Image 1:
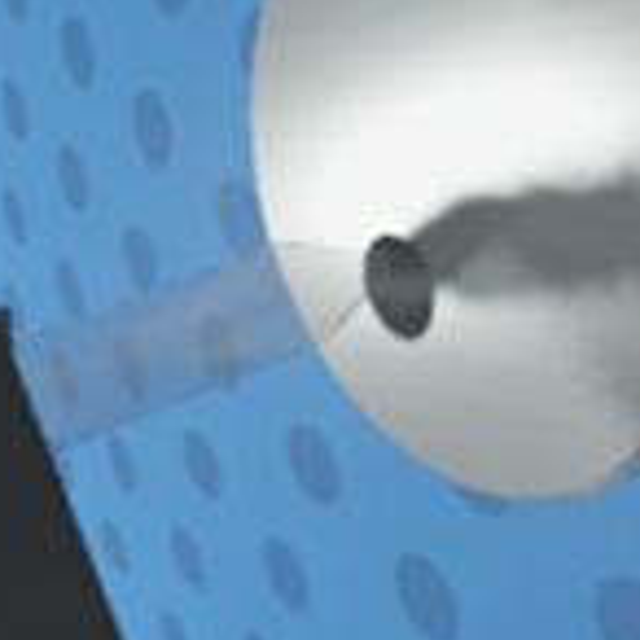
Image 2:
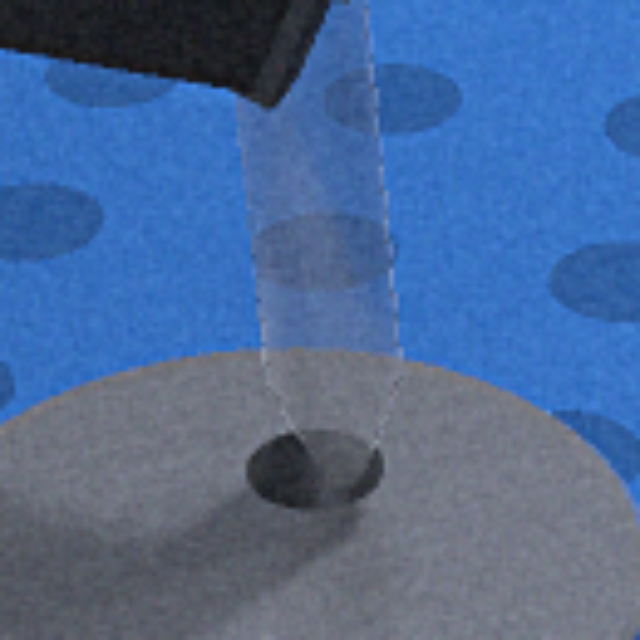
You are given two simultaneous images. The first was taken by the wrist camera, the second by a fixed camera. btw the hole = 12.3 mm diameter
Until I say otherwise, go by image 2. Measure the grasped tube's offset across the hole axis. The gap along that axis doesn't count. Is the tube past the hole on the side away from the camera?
No
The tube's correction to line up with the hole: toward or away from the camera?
Away
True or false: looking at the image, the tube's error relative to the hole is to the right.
True
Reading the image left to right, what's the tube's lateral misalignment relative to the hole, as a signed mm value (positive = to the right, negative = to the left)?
+2.6 mm
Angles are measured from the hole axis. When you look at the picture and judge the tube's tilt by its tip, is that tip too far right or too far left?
The tip is too far right.
